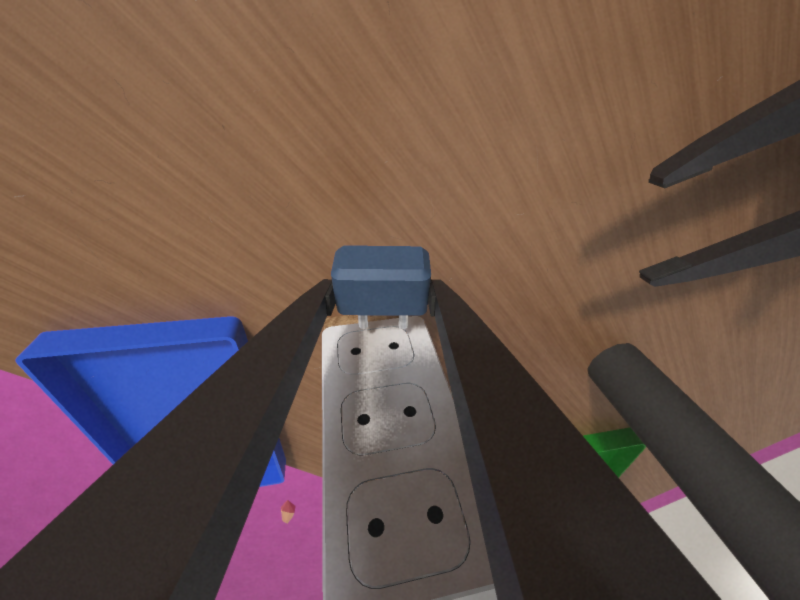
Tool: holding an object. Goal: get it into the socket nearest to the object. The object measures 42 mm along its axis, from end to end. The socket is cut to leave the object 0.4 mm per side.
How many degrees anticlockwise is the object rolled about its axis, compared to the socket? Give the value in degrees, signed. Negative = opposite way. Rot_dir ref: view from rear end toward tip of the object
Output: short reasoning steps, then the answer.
Across its tip, its midline runs from (359, 326) to (407, 326)
Matched to the socket, that would run from (359, 329) to (407, 323)
So it's rolled about 10° clockwise
=> -10
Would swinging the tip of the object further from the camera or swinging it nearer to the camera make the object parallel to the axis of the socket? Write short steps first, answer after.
If it were straight, the object would be seen about 48° from end-on
It's seen about 40° from end-on
Its rear end leans 48 - 40 = 8° nearer to the camera, so its tip points further from the camera
=> Nearer
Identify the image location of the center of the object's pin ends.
(383, 326)
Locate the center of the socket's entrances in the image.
(375, 348)
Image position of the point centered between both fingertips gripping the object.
(382, 287)
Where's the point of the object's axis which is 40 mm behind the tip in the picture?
(381, 260)
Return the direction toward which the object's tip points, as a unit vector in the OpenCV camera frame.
[-0.02, 0.70, 0.71]
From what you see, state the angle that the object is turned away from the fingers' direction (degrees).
69 degrees
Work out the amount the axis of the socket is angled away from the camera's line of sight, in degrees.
45 degrees
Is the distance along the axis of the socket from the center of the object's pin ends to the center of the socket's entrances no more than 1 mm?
No
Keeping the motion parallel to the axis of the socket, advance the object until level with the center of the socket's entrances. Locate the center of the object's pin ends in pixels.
(384, 345)
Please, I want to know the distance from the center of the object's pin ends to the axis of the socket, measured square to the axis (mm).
5.1 mm
